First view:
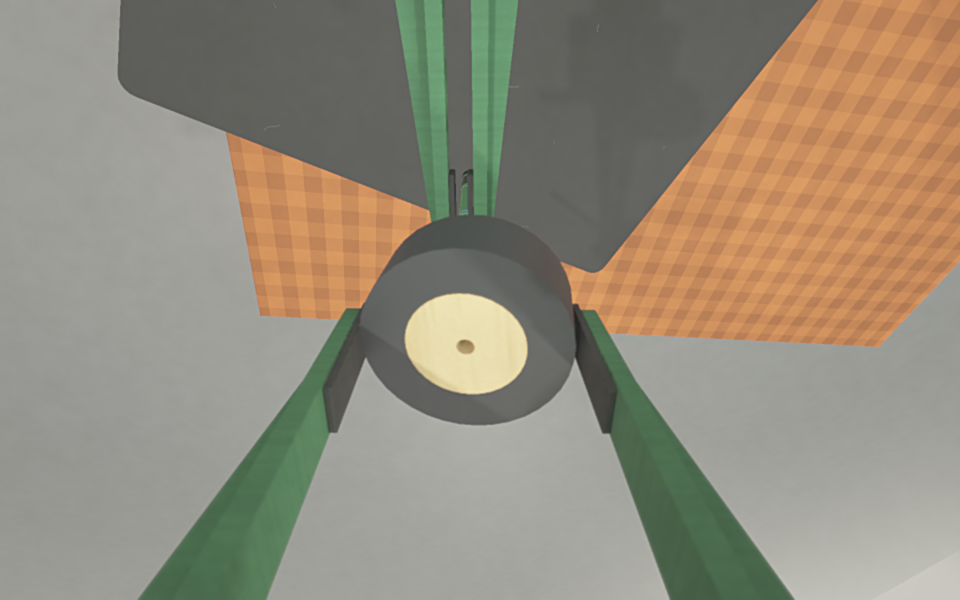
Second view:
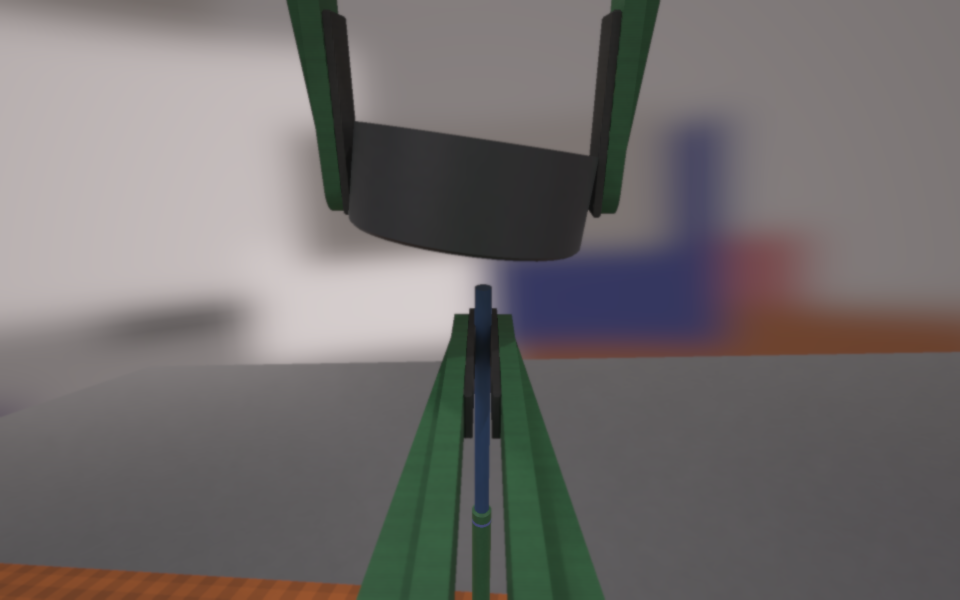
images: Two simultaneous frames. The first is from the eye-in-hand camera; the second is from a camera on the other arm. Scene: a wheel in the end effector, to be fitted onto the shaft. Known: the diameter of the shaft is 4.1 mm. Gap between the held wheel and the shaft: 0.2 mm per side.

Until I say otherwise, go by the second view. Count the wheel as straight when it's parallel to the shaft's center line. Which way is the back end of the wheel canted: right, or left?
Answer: It's canted right.
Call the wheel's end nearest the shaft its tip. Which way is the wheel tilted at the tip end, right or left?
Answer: Left
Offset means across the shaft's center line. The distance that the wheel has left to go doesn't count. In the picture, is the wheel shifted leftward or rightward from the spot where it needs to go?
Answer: It's shifted leftward.
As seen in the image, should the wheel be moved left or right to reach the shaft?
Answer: Right
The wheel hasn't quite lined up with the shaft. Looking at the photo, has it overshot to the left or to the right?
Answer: It has overshot to the left.
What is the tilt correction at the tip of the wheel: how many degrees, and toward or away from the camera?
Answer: 6° away from the camera
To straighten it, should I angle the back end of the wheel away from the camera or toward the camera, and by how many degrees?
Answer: Toward the camera, 6 degrees
